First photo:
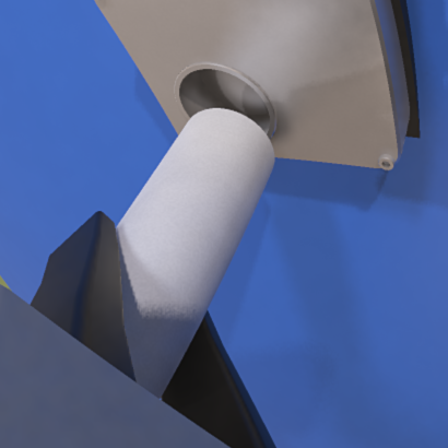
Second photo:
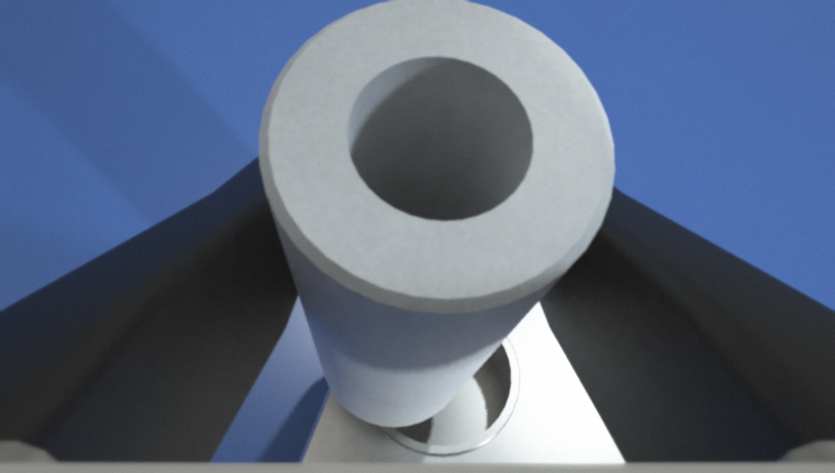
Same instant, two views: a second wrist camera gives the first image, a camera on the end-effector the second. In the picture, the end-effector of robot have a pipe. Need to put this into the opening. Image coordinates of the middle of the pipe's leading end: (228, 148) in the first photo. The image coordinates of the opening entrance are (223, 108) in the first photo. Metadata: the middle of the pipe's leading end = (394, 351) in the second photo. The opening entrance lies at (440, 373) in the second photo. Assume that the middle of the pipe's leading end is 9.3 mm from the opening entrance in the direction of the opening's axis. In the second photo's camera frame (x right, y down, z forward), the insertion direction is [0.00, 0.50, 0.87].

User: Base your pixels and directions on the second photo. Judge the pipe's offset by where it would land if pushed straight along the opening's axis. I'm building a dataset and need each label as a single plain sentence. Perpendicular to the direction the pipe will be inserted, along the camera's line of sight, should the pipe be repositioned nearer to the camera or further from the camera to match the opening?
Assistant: It should be repositioned nearer to the camera.
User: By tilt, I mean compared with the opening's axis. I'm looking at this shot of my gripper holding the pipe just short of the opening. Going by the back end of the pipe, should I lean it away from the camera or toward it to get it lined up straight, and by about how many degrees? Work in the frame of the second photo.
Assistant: Away from the camera, 9°
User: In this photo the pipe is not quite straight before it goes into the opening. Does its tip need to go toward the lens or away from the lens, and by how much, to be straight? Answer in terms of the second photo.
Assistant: Toward the lens, 9°
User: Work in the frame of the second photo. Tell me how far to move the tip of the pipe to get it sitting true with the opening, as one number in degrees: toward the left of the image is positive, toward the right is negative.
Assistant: -4°
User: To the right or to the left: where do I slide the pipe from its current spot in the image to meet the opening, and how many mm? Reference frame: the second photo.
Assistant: To the right, 12 mm
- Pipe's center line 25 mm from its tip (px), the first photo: (203, 193)
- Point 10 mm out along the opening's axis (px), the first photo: (212, 126)
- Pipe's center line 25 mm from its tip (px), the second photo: (399, 327)
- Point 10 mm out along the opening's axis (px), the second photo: (441, 359)
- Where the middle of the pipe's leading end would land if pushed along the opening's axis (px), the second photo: (395, 364)
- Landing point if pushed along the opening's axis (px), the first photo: (237, 132)
